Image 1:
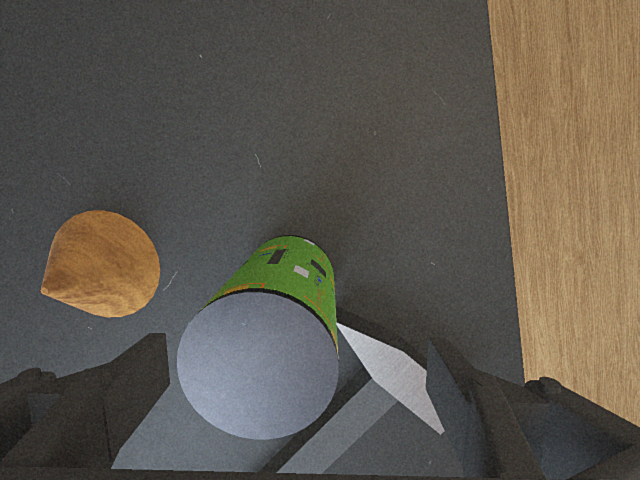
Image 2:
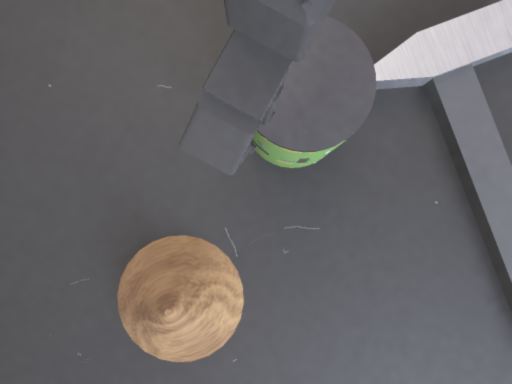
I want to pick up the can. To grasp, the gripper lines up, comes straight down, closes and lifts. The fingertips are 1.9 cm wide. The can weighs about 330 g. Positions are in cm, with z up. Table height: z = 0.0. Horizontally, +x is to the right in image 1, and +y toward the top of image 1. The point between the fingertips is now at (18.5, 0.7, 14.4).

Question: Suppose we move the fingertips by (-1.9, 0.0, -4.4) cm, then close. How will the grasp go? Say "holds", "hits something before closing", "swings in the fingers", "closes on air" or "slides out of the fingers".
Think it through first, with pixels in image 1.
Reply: Open fingertips: (171, 308) and (357, 311)
Their height above the table: 10.0 cm
Way in: clear.
The fingers overlap it by 2.2 cm from their tips.
Width at the pads: 6.3 cm
Once gripped, the pads press on it about 15° from head-on.
Weight: about 330 g
Center of mass: (278, 309), 1.6 cm horizontally from the middle of where it's gripped
The pads can hold that.
Answer: holds

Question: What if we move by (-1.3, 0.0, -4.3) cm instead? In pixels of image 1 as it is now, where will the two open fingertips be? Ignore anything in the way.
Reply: (183, 308) and (371, 310)

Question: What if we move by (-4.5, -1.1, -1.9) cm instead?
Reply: (79, 357) and (295, 361)

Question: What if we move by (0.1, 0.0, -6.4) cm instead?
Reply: (227, 292) and (393, 294)

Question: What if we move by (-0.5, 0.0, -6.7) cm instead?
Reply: (217, 290) and (381, 292)

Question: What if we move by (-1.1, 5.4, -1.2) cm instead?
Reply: (136, 194) and (392, 195)

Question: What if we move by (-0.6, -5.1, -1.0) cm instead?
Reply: (175, 462) and (395, 467)

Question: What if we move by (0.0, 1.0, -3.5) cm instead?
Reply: (203, 294) and (405, 297)
